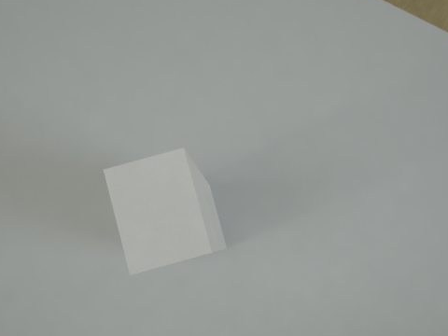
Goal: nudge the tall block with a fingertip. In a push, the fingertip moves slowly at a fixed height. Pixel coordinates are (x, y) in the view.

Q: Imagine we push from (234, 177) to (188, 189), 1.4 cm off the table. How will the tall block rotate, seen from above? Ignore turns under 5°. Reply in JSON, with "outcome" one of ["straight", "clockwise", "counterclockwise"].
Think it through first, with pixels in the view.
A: In the view, it goes mostly left.
The center of mass is at (179, 218). Projected to the push's height, it's at (190, 222).
The push's line passes above the center of mass.
Pushing left, above the center of mass, turns it counterclockwise.
Answer: {"outcome": "counterclockwise"}
